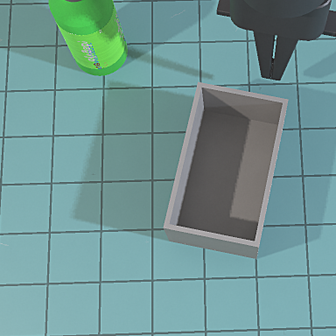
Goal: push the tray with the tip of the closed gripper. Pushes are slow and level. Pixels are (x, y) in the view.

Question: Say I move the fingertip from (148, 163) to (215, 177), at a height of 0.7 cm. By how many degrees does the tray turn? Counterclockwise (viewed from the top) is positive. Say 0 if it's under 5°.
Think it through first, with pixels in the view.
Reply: In the view, it goes mostly right.
The center of mass is at (227, 173). Projected to the push's height, it's at (227, 178).
The push's line passes through the center of mass.
Pushing right, through the center of mass, slides it with almost no turn.
Answer: 0
